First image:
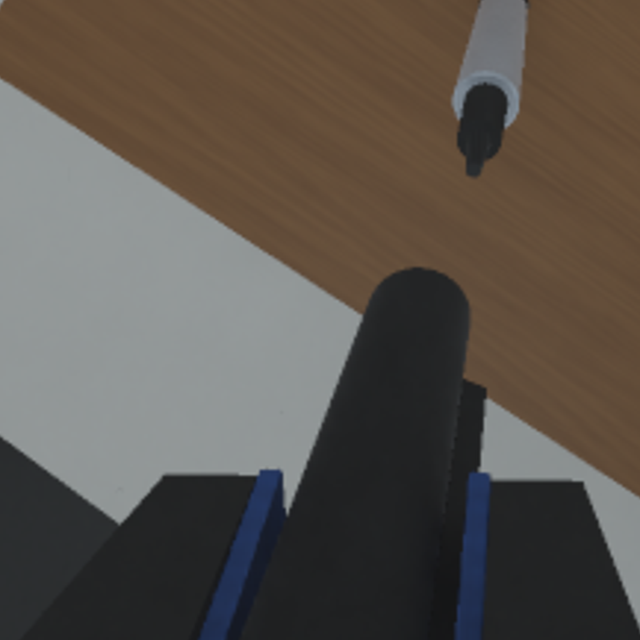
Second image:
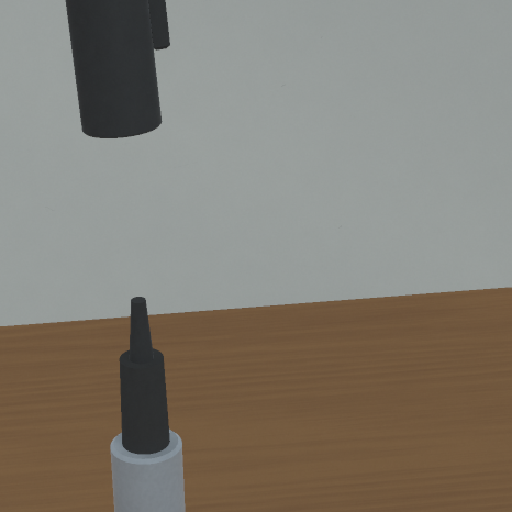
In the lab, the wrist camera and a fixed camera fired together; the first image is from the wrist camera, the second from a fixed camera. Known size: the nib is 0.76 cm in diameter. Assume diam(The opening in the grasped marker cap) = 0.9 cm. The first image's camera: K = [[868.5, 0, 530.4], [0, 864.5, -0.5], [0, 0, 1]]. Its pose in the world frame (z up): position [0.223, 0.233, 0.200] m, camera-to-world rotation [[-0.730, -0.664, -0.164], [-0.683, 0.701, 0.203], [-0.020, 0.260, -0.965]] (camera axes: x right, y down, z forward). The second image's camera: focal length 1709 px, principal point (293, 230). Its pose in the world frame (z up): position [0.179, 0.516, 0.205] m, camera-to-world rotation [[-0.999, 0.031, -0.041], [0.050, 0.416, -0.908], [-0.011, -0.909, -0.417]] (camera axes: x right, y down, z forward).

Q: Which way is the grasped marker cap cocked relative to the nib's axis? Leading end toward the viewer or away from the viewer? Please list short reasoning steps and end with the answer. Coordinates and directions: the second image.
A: If it were straight, the grasped marker cap would be seen about 69° from end-on
It's seen about 75° from end-on
Its rear end leans 75 - 69 = 6° away from the viewer, so its leading end points toward the viewer
Answer: toward
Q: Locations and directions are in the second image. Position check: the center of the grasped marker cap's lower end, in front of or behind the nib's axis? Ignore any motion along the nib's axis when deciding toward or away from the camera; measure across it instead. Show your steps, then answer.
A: The second image: leading end at (122, 127), nib at (138, 299)
The first image: leading end at (419, 315), nib at (473, 170)
Let g be the gap along the axis, d the offset away from the second image's camera, and s the offset to the right in the second image
s ≈ -1.0 mm
In the second image it looks 24.8 mm out along the axis: 0.89 g + 0.45 d = 24.8
In the first image it looks 16.5 mm out along the axis: 0.45 g - 0.78 d + 0.44 s = 16.5
Solving: g = 30.1 mm, d = -4.4 mm
Answer: in front
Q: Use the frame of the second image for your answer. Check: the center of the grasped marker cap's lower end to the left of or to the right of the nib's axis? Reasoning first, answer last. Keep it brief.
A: Leading end at (122, 127), nib at (138, 299)
Gap along the axis ≈ 30.0 mm
Pushed straight on, it lands at (132, 313)
Its miss has a component of 6.3 px to the left
Scale that way ≈ 6.6 px/mm
Offset = 6.3 / 6.6 = 1.0 mm
Answer: left
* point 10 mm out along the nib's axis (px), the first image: (467, 204)
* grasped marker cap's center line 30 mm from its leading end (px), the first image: (368, 514)
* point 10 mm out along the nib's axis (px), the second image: (135, 240)
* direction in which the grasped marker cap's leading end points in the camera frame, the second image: [0.08, 0.94, 0.33]
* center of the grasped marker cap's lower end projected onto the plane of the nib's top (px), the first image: (449, 187)
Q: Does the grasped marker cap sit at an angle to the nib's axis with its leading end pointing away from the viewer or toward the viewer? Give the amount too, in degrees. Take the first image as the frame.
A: away, 7°
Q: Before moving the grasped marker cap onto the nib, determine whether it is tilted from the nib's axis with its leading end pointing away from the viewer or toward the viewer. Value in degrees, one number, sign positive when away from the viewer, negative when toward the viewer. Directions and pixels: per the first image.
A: 7
